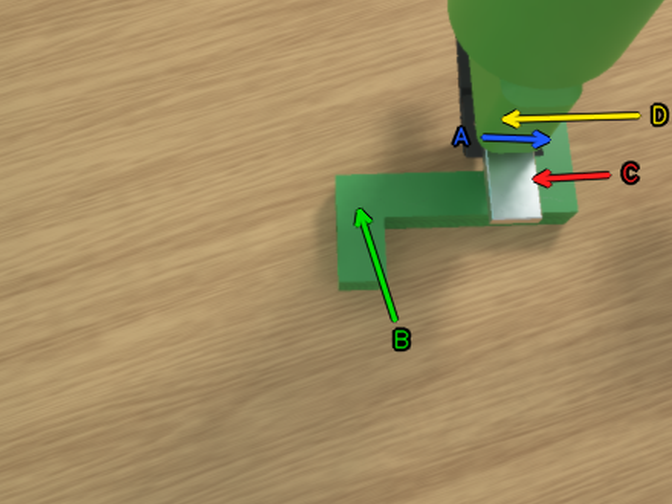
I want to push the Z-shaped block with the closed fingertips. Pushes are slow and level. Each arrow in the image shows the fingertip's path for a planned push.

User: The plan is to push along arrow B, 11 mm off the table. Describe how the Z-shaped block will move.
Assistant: It slides, and turns clockwise by about 30° (seen from above).
